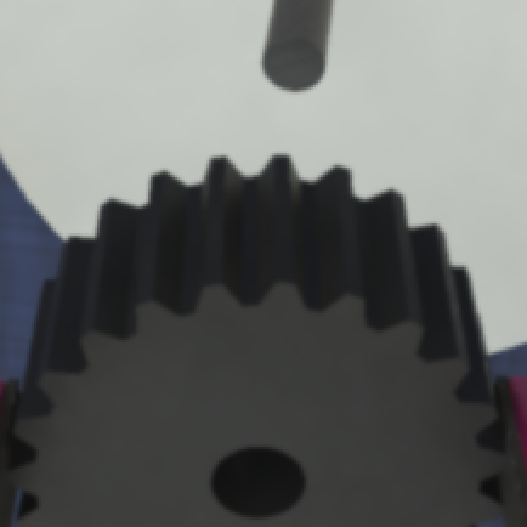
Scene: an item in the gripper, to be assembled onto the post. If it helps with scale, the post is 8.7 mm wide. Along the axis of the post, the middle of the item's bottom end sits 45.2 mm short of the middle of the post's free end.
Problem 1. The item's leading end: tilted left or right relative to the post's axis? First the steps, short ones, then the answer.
Leading end at (258, 338)
10 mm back along its center line: (258, 413)
If it were straight, that would be at (246, 413)
The difference has a component of 11.5 px right
At about 10.02 px/mm, that's 11.5 / 10.02 = 1.1 mm
Its rear end leans asin(1.1 / 10) = 6° that way, so its leading end points left
So: Left

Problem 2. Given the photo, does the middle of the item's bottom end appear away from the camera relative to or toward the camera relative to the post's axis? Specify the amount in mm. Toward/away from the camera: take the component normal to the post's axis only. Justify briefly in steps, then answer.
Leading end at (258, 338), post at (293, 64)
Gap along the axis ≈ 45.2 mm
Pushed straight on, it lands at (295, 89)
Its miss has a component of 24.1 px away from the camera
Scale that way ≈ 6.25 px/mm
Offset = 24.1 / 6.25 = 3.9 mm
So: 3.9 mm away

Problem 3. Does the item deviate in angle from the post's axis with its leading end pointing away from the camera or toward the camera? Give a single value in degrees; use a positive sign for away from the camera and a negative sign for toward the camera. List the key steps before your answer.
If it were straight, the item would be seen about 44° from end-on
It's seen about 44° from end-on
Its rear end leans 44 - 44 = 0°
So: 0

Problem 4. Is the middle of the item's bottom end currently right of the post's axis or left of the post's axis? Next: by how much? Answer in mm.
0.8 mm right
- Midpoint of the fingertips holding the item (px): (257, 413)
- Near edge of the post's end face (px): (297, 37)
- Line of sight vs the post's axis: 34°
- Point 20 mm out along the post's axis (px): (278, 158)
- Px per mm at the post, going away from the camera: 6.3
